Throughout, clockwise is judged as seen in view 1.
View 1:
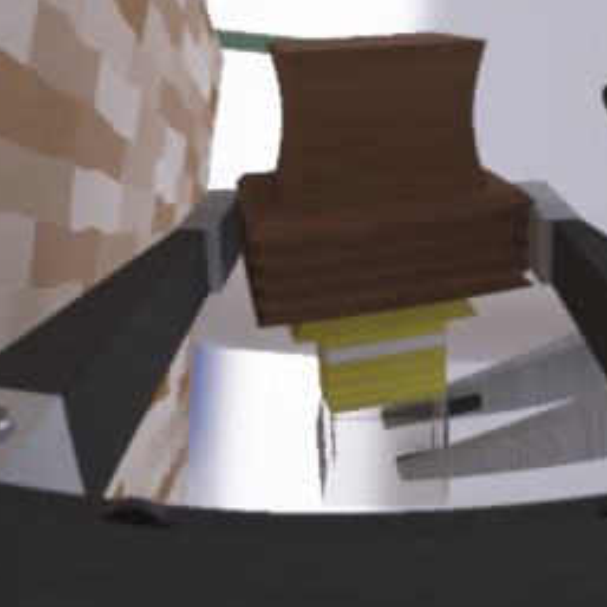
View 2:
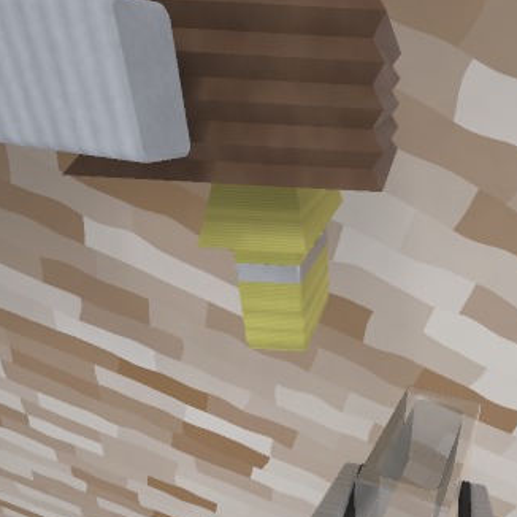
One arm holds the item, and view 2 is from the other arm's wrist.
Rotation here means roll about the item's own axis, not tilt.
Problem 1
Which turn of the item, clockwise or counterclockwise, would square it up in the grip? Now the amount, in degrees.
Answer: clockwise, 14°
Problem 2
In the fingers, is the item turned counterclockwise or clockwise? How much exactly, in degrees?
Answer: counterclockwise, 14°
